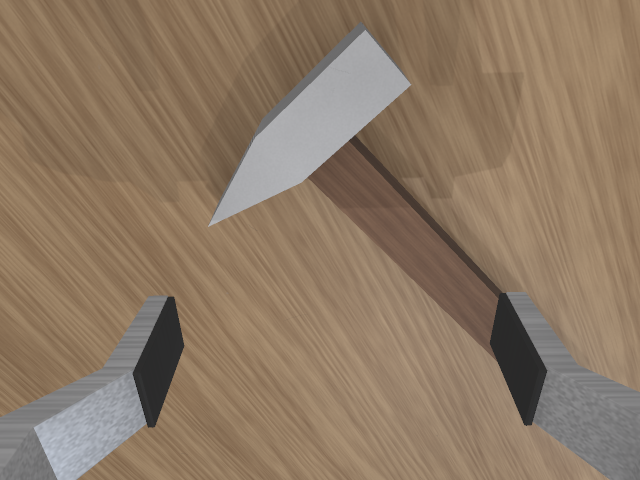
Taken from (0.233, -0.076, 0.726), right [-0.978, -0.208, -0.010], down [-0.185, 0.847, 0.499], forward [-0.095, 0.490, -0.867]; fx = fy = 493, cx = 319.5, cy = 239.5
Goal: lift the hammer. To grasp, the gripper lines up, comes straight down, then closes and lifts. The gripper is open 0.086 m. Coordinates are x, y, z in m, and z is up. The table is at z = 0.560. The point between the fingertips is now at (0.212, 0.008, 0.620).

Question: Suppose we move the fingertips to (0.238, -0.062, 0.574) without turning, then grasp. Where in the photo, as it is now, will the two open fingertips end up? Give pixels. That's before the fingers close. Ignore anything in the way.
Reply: (148, 14) and (453, 8)

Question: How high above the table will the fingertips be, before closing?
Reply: 0.014 m

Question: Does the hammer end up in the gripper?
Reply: No

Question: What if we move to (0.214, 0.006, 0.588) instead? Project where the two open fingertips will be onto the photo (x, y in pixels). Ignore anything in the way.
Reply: (201, 254) and (462, 251)

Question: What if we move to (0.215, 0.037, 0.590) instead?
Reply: (188, 328) and (430, 326)

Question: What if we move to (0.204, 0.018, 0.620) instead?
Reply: (207, 354) and (508, 352)

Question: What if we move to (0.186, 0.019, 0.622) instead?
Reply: (266, 371) and (565, 369)

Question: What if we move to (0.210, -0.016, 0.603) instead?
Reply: (209, 219) and (515, 215)

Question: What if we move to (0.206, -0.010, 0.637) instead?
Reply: (194, 312) and (572, 308)

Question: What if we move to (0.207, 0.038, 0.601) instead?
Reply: (203, 354) and (456, 352)
